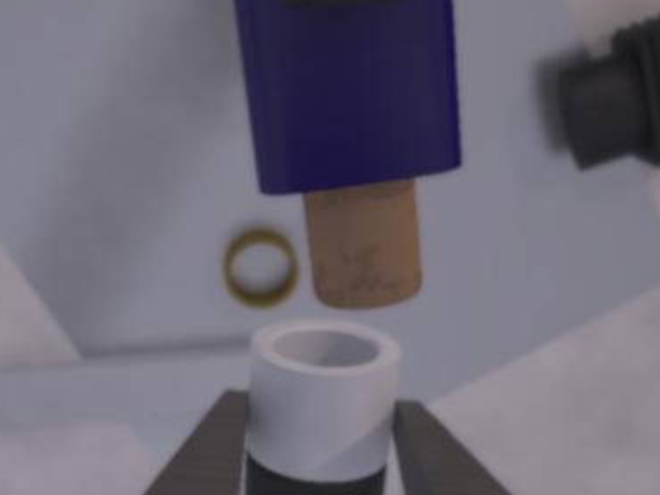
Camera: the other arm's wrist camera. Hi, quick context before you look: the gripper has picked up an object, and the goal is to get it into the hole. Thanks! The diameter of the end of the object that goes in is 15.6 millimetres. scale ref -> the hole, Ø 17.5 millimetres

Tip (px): [368, 292]
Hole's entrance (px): [325, 345]
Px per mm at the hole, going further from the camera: 2.2
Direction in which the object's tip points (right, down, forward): [0.16, 0.92, 0.36]
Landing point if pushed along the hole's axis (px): [358, 385]
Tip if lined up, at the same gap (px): [332, 259]
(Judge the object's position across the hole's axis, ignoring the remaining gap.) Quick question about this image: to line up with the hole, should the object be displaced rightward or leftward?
It should be displaced leftward.
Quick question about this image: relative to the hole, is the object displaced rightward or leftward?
It's displaced rightward.
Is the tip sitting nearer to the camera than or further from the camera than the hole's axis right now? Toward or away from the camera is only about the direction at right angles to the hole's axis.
Nearer
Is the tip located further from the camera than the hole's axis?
No
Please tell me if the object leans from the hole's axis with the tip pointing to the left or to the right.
Right
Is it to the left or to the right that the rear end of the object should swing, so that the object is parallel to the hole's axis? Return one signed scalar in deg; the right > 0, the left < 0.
10
